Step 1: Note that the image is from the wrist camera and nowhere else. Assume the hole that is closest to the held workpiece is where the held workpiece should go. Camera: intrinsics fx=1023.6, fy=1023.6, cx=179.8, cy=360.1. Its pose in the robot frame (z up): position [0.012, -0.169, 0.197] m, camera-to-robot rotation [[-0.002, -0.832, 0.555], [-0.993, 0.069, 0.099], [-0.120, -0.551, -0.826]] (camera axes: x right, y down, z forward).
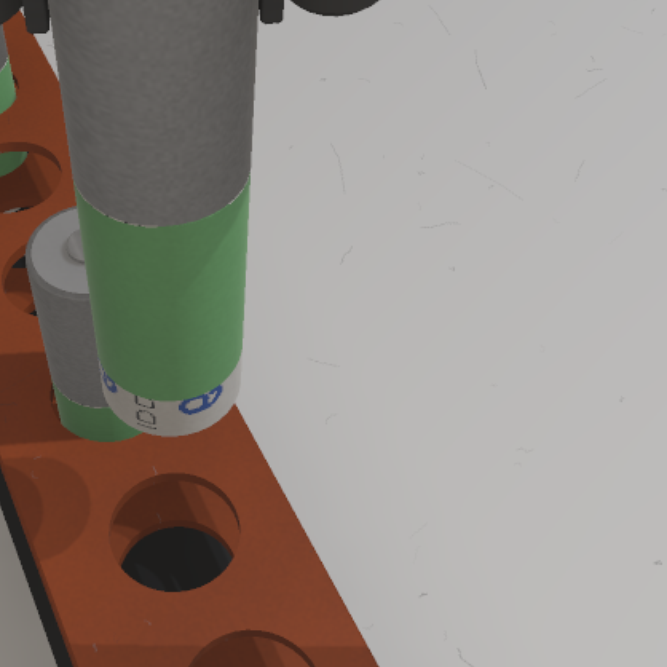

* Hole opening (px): [174, 530]
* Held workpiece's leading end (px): [171, 379]
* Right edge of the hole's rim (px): [239, 526]
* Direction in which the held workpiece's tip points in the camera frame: [0.02, 0.60, 0.80]
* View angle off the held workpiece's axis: 35.6°
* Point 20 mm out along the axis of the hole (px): [170, 464]
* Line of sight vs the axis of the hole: 26.7°
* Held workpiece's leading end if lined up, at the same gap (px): [166, 417]
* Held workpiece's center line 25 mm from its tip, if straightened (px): [164, 251]
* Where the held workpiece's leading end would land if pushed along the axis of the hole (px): [178, 496]
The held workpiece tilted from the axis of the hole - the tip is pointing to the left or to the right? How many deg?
0.4° left
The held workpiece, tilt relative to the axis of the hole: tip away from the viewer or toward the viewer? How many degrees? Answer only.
0.6° toward
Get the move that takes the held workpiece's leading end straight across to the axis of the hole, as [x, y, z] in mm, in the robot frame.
[-5.9, 0.5, 0.3]
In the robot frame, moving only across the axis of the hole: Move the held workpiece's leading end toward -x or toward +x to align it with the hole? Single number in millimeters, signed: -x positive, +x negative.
5.9
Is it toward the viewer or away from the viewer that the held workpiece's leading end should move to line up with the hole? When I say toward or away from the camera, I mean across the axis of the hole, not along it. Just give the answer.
Toward
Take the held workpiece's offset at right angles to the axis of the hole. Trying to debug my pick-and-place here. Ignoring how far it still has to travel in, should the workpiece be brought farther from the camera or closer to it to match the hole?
Closer
